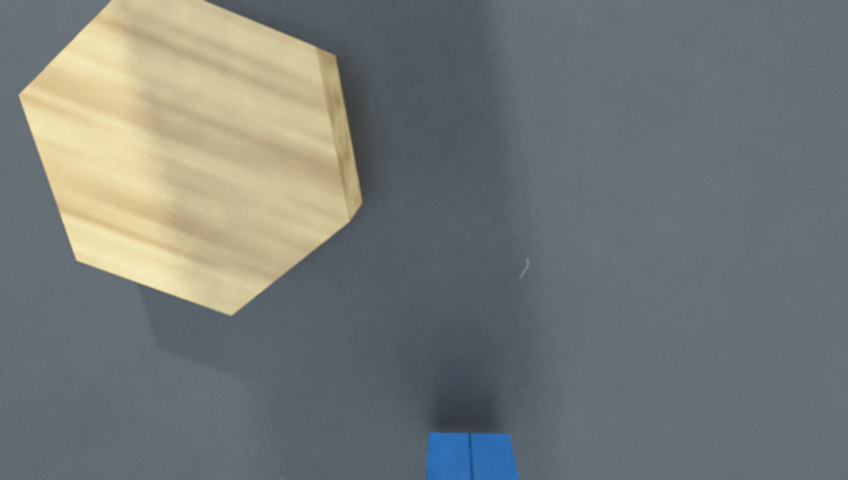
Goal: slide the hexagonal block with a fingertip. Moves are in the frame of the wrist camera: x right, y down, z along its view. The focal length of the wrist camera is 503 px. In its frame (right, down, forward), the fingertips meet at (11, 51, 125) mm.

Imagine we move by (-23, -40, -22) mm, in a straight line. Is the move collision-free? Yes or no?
Yes

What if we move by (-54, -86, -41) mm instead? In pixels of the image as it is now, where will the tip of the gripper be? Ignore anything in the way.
(168, 32)

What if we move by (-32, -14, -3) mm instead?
(338, 396)

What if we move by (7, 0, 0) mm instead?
(497, 446)

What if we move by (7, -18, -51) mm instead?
(549, 468)
